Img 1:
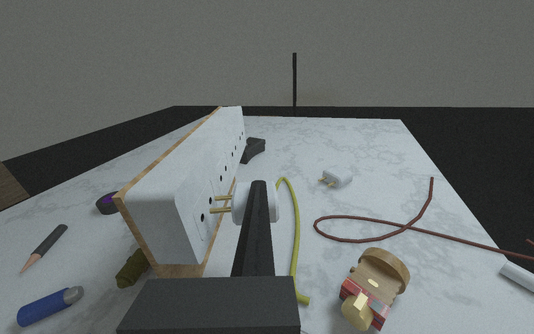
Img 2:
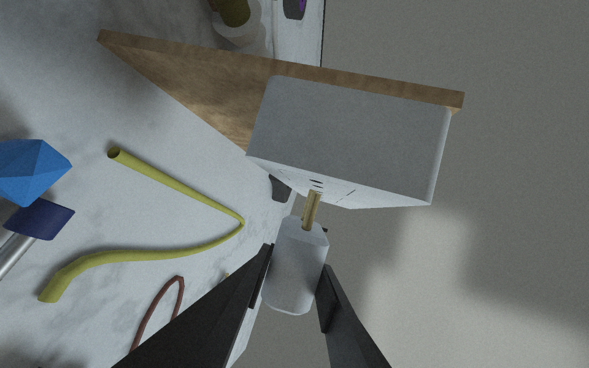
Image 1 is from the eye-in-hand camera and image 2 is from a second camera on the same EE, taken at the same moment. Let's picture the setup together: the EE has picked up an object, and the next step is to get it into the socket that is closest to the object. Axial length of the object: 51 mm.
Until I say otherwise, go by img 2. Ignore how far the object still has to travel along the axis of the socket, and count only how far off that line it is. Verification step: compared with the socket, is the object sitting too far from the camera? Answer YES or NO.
YES
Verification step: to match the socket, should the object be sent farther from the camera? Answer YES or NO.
NO
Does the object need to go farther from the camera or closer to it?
Closer to the camera, by 5.4 mm.
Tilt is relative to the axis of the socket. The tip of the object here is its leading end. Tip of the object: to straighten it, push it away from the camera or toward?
Away
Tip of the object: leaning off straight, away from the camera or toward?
Toward
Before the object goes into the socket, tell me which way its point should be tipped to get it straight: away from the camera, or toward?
Away
